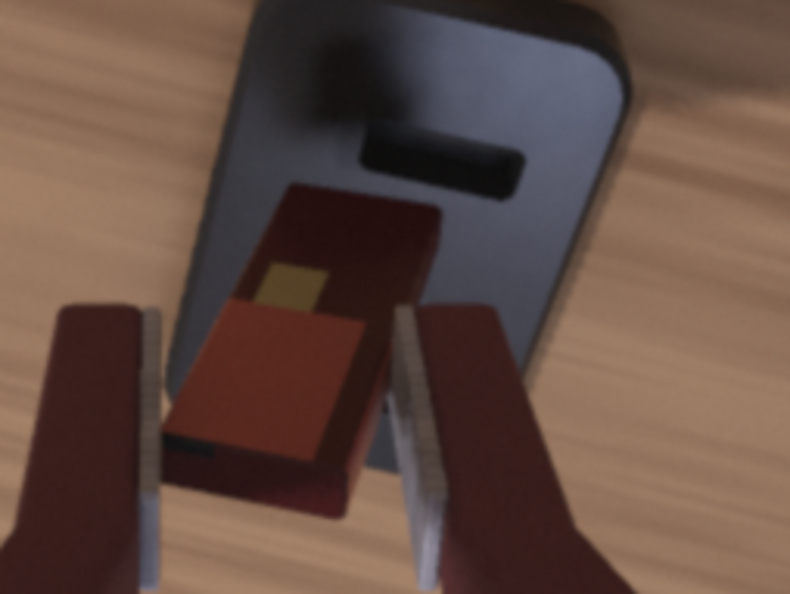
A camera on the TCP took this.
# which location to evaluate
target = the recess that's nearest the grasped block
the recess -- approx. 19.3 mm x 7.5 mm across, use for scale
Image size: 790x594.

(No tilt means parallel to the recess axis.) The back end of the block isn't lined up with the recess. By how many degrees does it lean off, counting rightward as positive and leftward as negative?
-10.9°
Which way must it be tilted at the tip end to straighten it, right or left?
left
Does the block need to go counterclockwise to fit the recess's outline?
No
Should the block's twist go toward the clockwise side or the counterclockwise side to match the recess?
clockwise
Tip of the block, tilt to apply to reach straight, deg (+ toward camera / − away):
3.0°
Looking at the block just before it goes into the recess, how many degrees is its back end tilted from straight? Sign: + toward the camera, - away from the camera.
+3.0°
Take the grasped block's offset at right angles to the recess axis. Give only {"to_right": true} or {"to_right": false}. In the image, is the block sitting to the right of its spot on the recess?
{"to_right": false}
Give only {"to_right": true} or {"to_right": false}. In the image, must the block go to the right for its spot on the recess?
{"to_right": true}
